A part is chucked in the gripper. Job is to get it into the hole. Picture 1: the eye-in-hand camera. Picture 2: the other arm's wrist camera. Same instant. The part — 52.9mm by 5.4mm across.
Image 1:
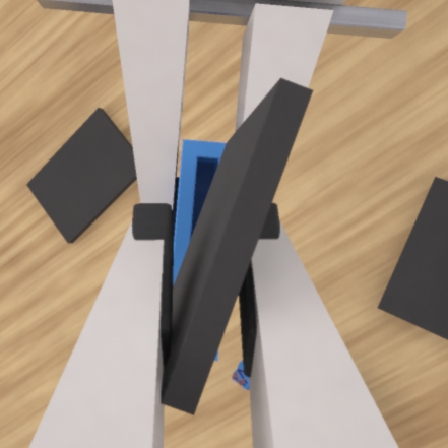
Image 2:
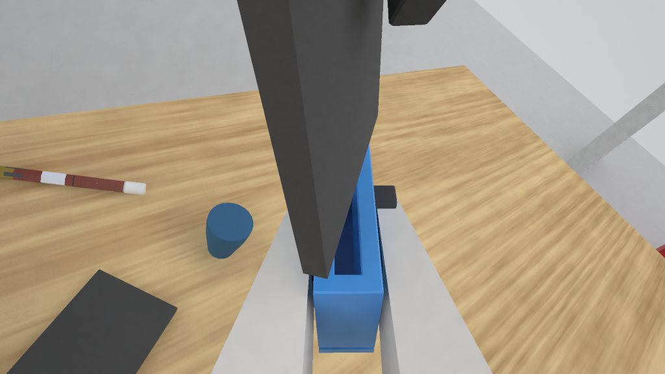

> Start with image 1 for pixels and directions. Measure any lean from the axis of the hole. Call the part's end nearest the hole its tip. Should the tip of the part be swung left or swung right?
It should be swung right.
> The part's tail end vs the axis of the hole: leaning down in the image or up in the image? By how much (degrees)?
Up, 4 deg
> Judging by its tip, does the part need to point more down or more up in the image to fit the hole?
up
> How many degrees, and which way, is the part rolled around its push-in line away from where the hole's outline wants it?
16° clockwise.
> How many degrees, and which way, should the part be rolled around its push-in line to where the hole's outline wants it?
16° counterclockwise.
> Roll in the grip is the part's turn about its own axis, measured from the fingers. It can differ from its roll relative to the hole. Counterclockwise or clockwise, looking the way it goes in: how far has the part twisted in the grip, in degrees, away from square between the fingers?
clockwise, 21 degrees
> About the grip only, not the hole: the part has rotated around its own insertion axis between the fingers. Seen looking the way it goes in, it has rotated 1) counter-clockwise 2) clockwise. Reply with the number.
2
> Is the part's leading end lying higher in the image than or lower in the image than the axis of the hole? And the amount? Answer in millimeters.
Higher, 5.0 mm
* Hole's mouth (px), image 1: (200, 251)
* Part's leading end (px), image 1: (202, 235)
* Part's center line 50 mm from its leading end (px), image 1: (220, 240)
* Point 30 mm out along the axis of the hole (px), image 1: (203, 264)
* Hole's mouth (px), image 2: (345, 187)
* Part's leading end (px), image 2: (346, 182)
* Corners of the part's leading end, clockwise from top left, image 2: (359, 112), (377, 115), (327, 279), (303, 273)
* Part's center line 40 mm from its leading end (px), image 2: (340, 34)
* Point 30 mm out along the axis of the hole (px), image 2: (346, 93)
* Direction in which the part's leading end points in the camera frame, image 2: [0.05, 0.63, 0.78]
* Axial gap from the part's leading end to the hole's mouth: 7.2 mm
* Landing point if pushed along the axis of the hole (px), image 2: (345, 201)
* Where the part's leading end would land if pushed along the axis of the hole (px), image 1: (201, 233)
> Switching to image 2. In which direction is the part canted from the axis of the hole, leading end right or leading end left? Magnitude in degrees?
Right, 2 deg
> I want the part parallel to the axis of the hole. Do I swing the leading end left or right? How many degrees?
Left, 2 deg
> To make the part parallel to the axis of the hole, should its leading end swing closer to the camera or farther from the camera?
Closer
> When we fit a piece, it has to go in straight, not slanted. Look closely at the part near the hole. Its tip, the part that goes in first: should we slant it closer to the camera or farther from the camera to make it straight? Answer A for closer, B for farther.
A
